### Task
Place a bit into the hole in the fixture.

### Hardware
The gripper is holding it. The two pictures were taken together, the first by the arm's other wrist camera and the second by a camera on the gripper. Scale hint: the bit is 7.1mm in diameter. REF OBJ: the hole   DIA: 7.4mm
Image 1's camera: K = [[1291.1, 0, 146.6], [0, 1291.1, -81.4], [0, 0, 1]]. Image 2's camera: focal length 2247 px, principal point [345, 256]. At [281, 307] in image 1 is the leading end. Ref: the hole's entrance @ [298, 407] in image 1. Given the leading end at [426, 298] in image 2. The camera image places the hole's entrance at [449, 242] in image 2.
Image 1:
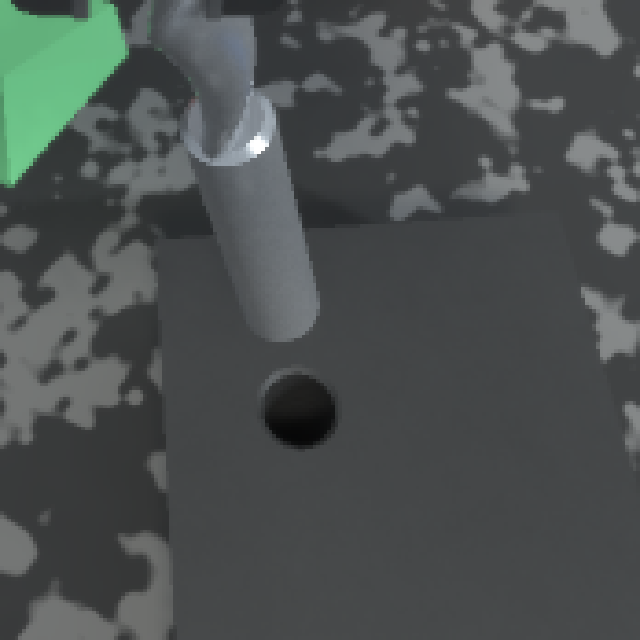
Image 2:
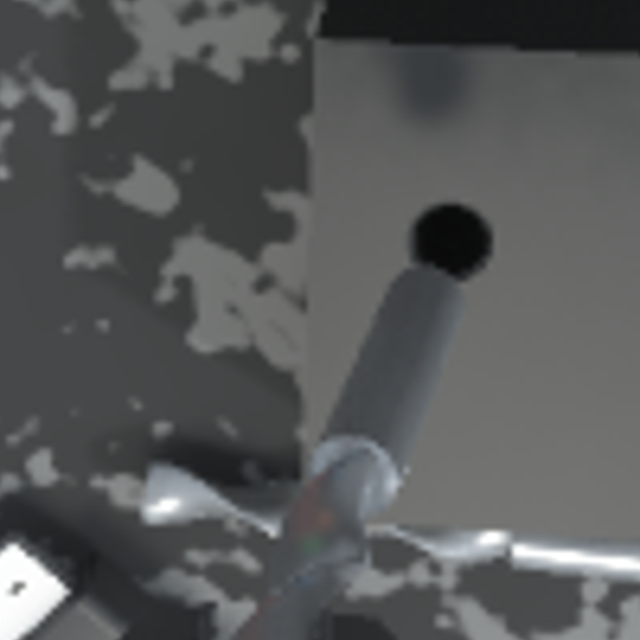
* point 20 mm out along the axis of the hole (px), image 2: [442, 329]
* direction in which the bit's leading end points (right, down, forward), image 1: [0.20, 0.64, 0.74]

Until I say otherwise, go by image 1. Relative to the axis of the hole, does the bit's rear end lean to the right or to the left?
left
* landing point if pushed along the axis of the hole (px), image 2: [434, 221]

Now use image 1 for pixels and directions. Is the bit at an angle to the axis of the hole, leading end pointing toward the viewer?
no

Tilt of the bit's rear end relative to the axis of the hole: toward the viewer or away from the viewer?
toward
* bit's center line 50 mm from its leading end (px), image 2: [301, 602]

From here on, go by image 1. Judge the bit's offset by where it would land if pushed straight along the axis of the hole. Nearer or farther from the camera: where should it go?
nearer
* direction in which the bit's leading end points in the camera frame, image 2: [0.20, -0.40, 0.89]
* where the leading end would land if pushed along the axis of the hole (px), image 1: [280, 388]
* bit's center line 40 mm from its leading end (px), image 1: [210, 65]
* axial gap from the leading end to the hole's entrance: 18.2 mm
